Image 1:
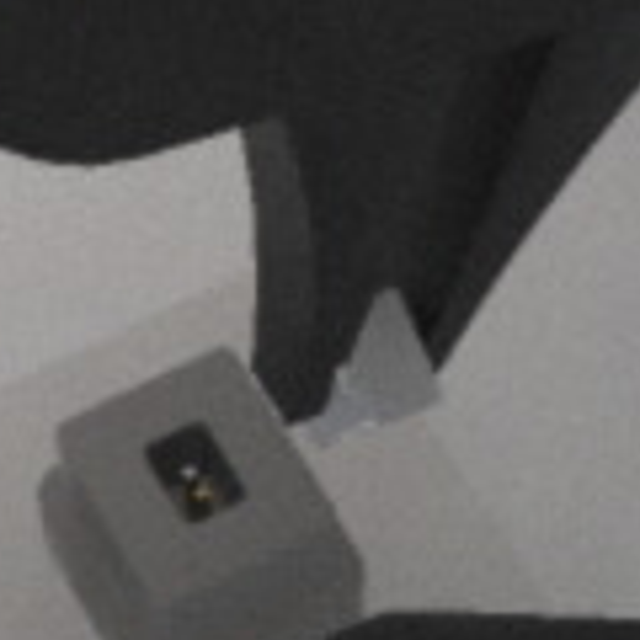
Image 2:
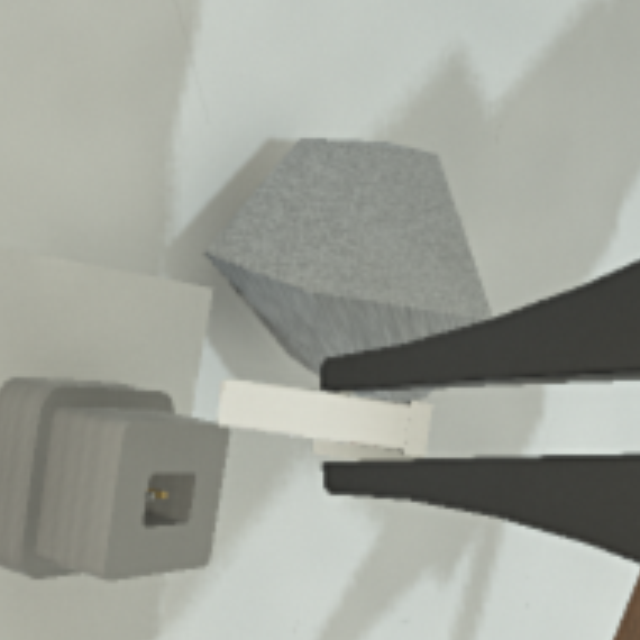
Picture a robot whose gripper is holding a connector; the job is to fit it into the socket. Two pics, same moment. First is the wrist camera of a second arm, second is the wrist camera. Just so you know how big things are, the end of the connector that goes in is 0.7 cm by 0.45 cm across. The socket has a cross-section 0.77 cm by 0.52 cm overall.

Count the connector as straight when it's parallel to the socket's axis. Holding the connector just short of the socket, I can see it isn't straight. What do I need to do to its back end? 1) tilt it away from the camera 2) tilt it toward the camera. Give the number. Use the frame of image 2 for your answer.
2
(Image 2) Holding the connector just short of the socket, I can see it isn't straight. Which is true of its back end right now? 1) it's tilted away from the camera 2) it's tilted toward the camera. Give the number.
1
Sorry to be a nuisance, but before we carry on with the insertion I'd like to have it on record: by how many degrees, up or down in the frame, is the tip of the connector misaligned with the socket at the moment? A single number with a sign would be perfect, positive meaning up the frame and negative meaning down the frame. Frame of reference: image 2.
-5.3°
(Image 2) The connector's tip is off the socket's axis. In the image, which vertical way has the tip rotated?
Down
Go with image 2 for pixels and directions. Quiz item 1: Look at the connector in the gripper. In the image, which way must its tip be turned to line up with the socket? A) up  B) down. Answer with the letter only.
A
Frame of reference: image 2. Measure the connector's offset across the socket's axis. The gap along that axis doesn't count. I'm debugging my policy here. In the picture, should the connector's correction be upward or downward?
Downward
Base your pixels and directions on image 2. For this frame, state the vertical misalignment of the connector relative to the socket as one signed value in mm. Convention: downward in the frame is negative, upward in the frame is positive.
+10.4 mm
